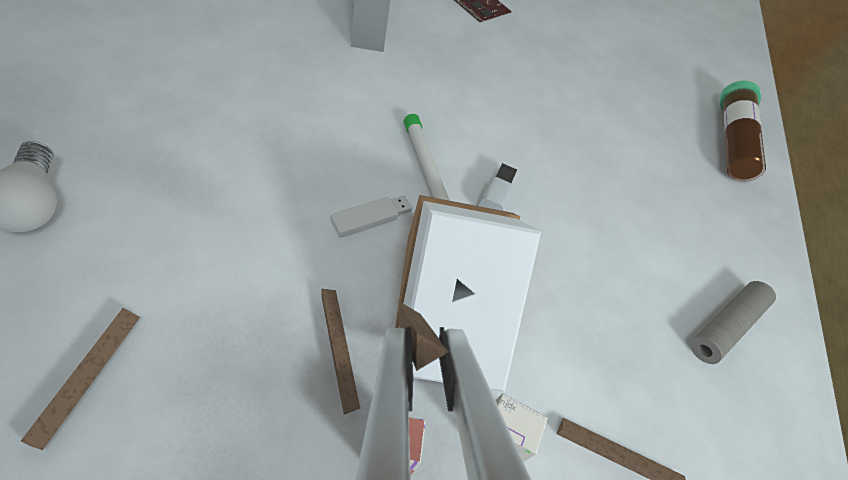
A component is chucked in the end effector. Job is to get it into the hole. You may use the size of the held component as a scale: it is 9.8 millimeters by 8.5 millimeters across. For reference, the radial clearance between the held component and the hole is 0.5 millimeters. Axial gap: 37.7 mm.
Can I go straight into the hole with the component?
No. Swing the component's back end 6° to the left and 8° further from the camera, pivoting on its tip. Twist it 9° clockwise, as seen from its back end. Move the component 25.5 mm to the right and 9.2 mm further from the camera. Then guide it straight in.
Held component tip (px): (406, 313)
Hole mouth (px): (461, 291)
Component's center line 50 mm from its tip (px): (419, 337)
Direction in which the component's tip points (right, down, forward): [-0.12, 0.02, 0.99]
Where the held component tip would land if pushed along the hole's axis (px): (404, 289)
